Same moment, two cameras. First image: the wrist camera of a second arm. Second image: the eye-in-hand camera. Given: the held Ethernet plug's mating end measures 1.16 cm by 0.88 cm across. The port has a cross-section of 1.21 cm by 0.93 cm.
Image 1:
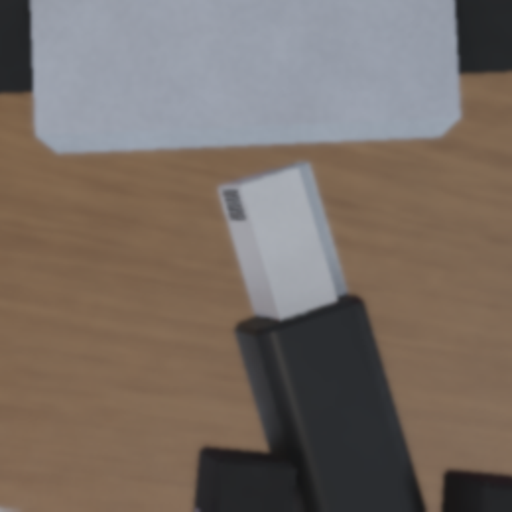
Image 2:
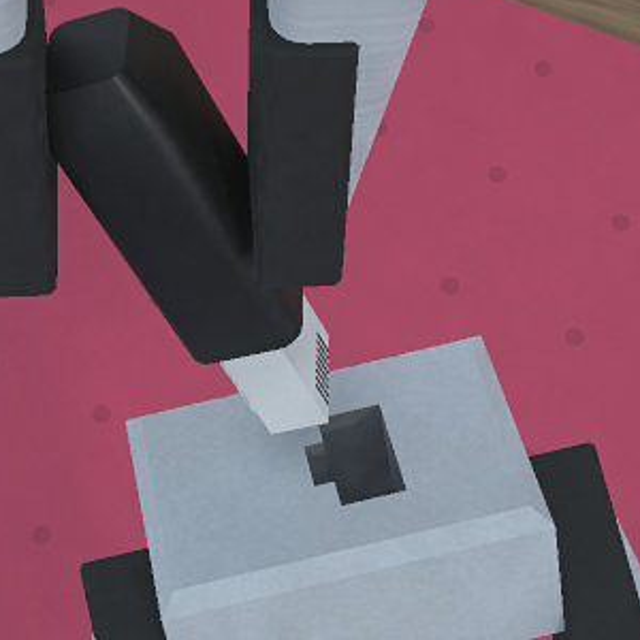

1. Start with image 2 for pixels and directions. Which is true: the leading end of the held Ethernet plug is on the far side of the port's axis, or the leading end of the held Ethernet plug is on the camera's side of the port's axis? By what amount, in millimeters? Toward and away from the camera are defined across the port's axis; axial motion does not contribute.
Far side, 7.3 mm
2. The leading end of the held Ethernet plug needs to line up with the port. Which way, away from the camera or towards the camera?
Towards
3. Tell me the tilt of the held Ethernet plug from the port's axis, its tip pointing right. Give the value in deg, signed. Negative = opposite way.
14.0
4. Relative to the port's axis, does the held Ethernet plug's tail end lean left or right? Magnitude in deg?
Left, 14.0°
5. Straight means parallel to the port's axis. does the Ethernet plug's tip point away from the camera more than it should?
yes
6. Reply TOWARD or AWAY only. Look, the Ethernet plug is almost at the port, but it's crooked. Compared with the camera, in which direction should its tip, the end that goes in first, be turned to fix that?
TOWARD
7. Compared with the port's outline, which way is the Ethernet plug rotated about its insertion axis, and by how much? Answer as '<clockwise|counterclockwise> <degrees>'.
clockwise 13.7
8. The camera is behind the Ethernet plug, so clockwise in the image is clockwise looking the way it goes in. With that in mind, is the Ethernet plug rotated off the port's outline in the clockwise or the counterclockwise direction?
It's rotated off in the clockwise direction.
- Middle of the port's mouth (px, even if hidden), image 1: [213, 142]
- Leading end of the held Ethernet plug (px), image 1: [256, 176]
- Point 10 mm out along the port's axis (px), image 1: [217, 238]
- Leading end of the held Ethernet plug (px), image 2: [301, 385]
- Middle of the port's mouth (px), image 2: [360, 453]
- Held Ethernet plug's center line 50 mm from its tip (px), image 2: [108, 86]
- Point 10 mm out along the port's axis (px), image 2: [349, 393]
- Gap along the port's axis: 4.2 mm
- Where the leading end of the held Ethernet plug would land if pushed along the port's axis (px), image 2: [306, 409]
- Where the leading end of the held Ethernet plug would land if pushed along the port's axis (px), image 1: [254, 137]
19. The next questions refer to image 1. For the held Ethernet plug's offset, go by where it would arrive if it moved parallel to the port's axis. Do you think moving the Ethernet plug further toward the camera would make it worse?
No
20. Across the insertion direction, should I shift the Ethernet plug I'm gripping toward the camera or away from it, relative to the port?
I should shift it toward the camera.
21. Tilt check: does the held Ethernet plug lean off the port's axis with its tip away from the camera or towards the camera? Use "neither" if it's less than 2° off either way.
neither
